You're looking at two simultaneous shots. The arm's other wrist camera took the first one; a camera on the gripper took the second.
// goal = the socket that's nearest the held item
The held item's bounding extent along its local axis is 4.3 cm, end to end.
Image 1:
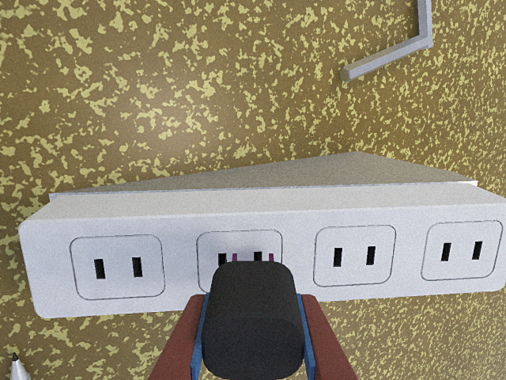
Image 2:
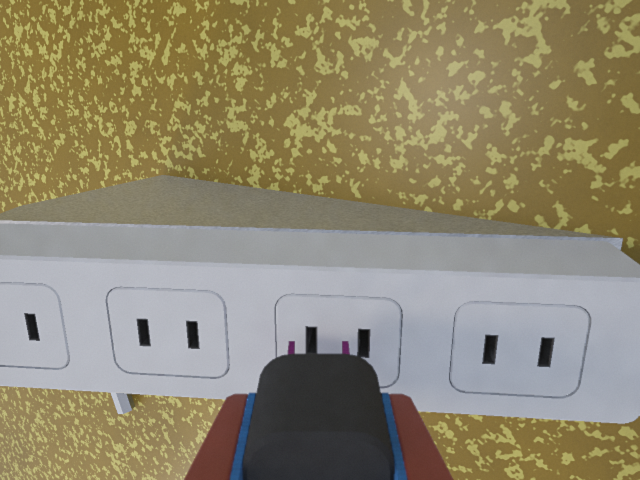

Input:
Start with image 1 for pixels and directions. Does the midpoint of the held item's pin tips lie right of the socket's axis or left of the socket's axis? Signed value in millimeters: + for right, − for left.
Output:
4.6
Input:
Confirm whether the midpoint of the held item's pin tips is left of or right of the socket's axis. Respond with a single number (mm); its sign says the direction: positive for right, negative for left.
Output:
4.6
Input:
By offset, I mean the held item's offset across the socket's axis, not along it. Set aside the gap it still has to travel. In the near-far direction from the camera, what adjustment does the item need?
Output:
Move it farther from the camera.
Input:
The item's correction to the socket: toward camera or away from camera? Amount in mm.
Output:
Away from camera, 0.9 mm.
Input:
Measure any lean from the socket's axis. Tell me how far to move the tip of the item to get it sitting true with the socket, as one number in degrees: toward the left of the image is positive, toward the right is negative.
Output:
6°
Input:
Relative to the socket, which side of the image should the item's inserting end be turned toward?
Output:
Left
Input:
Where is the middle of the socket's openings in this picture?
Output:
(240, 262)
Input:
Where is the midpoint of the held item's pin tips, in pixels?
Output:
(253, 260)
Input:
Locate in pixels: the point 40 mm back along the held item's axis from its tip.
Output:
(253, 341)
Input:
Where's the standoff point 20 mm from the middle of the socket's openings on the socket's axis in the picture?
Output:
(244, 293)
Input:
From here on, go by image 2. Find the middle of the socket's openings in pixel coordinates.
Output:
(337, 342)
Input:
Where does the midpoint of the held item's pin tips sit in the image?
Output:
(318, 352)
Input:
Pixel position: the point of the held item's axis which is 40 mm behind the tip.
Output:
(318, 473)
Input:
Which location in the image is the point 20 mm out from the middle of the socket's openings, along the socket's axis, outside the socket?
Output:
(331, 389)
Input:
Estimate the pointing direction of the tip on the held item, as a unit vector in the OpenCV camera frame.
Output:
[0.00, -0.30, 0.95]
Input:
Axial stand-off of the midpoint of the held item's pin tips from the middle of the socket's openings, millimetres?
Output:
2.4 mm
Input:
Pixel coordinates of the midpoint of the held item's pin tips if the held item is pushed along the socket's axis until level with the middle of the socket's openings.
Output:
(319, 347)
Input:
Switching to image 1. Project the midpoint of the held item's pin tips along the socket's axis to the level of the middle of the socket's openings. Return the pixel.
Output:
(252, 257)
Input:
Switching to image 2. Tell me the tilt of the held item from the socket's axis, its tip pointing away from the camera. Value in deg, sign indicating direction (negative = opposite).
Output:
1
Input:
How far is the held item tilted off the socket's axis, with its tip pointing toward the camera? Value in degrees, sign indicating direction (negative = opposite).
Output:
-1
